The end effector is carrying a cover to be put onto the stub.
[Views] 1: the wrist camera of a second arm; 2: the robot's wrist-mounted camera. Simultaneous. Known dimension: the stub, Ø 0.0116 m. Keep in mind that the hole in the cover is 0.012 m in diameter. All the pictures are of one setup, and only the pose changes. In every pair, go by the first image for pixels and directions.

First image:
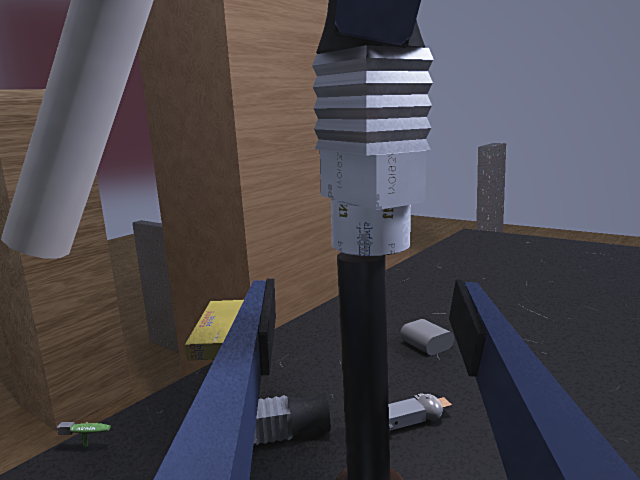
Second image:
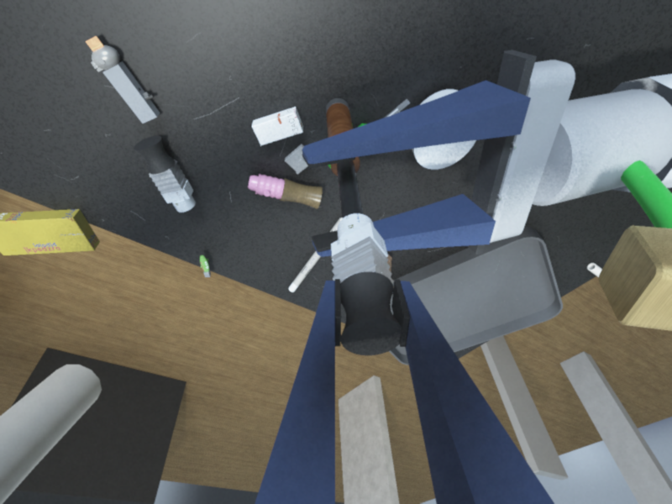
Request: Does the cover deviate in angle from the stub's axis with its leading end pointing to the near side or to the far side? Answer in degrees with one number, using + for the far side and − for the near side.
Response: 0.0
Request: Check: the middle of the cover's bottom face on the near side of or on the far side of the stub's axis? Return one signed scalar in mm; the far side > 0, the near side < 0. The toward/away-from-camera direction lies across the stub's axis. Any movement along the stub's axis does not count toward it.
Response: -0.1
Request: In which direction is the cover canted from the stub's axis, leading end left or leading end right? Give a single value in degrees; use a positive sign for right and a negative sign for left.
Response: -1.7
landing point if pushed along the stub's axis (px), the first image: (370, 255)

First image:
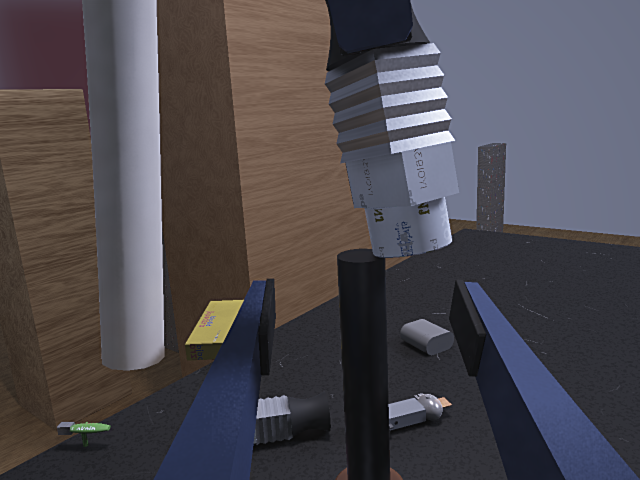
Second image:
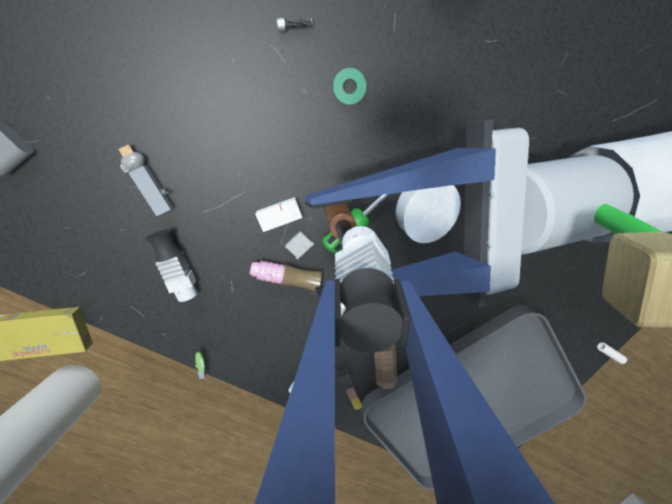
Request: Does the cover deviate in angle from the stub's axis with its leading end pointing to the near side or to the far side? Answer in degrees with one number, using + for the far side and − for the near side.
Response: -5.0
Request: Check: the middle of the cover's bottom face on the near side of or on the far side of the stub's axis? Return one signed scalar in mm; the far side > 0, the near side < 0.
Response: -0.5
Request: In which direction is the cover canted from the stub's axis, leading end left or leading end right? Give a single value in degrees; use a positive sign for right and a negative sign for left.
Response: 9.1
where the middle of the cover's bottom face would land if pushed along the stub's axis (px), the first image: (412, 254)

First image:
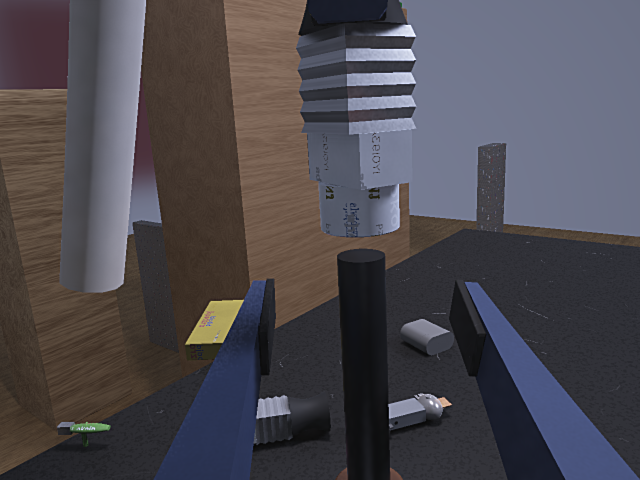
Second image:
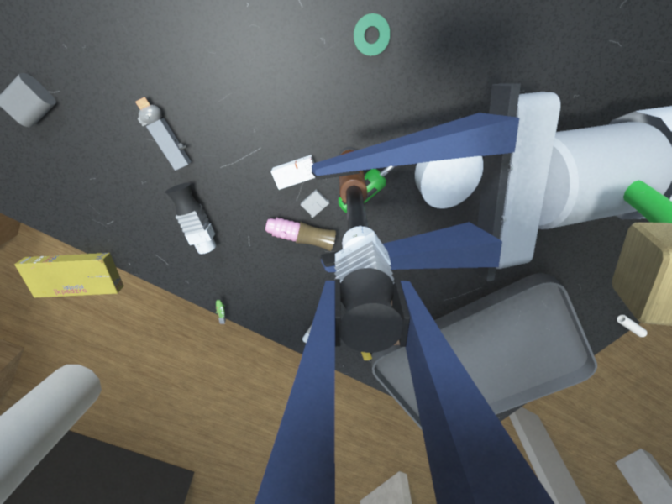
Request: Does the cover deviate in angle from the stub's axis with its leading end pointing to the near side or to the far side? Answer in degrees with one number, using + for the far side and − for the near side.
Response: 0.0
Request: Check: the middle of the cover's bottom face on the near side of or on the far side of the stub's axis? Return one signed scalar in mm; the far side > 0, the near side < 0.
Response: 0.0
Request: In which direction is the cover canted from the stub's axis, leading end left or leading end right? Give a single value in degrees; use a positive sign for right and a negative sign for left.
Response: 0.0
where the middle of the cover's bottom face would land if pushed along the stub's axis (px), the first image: (360, 255)

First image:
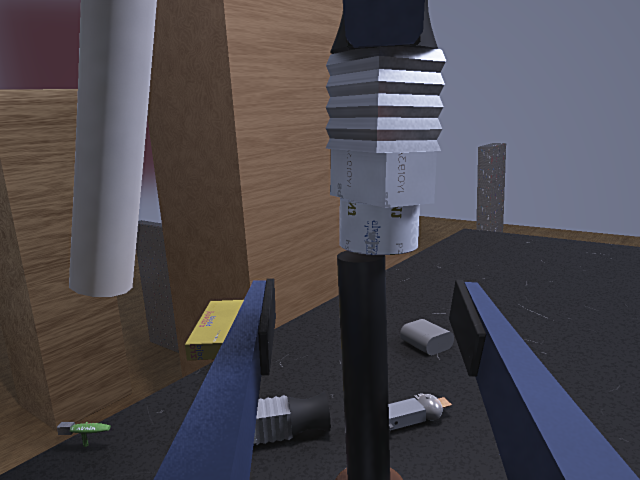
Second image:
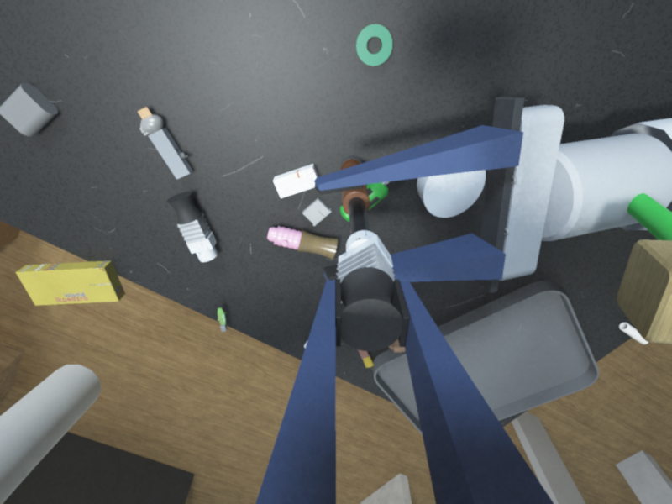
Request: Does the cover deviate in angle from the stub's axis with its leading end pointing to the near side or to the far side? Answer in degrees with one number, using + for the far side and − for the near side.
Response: -2.2
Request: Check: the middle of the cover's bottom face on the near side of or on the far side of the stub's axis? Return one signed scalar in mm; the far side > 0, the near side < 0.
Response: -0.1
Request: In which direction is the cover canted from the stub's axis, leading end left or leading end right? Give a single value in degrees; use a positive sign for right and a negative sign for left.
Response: -3.2
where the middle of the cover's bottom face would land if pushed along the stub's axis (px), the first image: (378, 254)
